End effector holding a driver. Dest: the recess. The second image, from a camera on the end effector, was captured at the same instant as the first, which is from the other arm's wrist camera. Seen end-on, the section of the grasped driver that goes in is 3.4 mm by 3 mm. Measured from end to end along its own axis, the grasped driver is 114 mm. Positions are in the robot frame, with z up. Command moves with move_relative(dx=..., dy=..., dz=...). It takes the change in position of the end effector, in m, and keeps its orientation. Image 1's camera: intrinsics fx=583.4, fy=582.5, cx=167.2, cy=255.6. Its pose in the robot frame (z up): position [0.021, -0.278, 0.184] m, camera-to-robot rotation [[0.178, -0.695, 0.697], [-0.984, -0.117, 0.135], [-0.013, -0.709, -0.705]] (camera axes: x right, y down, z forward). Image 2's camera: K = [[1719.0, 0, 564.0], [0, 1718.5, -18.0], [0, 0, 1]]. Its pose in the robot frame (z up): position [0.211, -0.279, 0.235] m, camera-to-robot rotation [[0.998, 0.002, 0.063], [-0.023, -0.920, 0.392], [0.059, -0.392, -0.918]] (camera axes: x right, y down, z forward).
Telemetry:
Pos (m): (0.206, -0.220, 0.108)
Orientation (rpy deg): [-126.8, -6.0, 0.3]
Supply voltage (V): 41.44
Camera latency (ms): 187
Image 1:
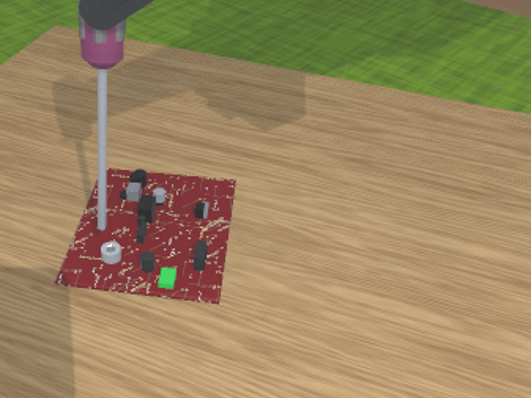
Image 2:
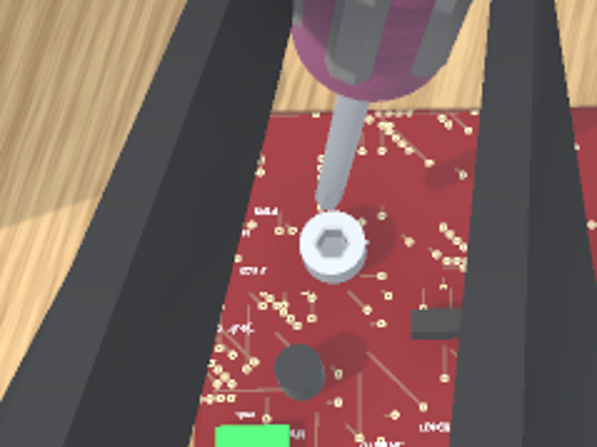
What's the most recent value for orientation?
[-126.8, -6.0, 0.3]
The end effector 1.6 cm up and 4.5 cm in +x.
move_relative(dx=0.045, dy=0.000, dz=0.016)
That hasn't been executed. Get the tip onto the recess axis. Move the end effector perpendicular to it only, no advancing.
move_relative(dx=0.000, dy=-0.003, dz=0.000)
